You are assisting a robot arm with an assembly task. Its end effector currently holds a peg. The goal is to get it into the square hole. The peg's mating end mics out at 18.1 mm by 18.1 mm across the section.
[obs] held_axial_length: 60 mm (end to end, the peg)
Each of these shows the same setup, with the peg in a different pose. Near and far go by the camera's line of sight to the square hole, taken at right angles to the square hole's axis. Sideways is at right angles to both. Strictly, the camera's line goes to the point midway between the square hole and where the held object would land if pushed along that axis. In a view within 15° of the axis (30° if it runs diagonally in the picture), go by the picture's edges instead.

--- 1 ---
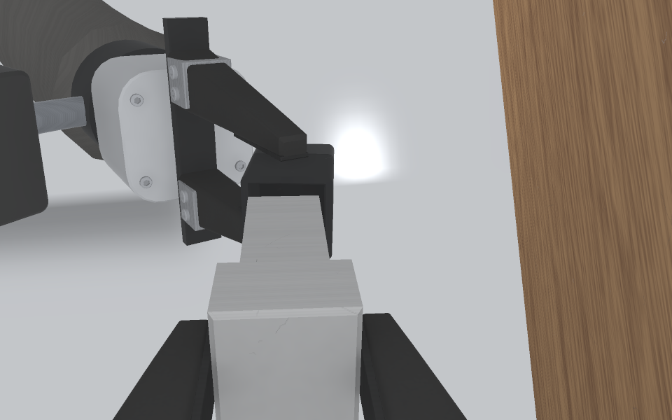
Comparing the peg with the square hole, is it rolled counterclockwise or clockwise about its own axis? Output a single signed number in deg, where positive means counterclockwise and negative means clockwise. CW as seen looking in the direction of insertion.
0

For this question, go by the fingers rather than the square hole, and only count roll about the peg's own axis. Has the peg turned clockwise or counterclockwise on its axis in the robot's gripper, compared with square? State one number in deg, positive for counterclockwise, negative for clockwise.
0
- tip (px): (284, 228)

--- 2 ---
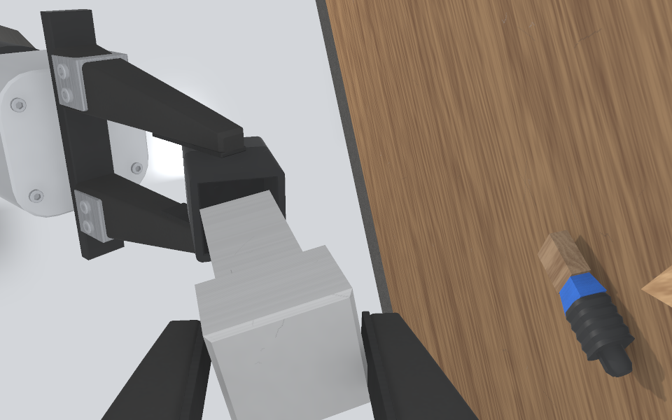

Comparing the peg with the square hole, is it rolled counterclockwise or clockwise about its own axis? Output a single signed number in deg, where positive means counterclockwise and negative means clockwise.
11

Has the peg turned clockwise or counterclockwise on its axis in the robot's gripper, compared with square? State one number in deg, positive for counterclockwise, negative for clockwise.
11
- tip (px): (243, 230)

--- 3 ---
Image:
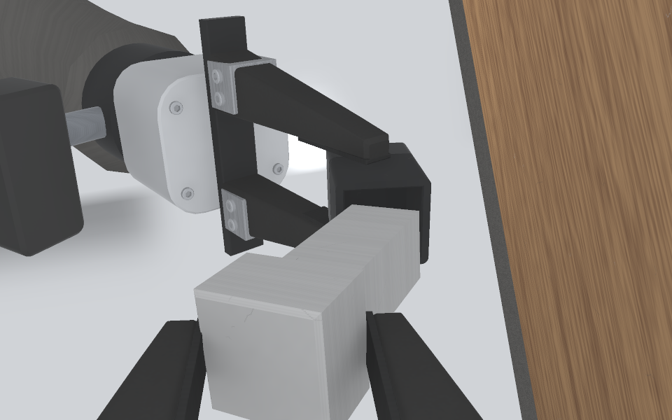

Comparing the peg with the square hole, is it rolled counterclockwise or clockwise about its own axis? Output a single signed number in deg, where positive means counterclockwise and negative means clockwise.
3

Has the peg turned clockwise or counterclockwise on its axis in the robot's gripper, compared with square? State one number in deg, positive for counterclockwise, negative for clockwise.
5
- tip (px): (385, 240)

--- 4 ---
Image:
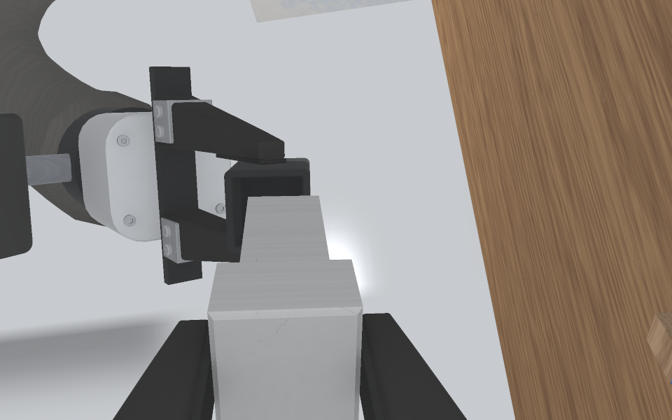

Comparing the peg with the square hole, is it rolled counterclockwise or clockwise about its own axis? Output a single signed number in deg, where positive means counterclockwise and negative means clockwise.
-1

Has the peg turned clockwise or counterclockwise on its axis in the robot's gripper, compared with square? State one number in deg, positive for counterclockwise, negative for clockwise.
0
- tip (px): (284, 228)
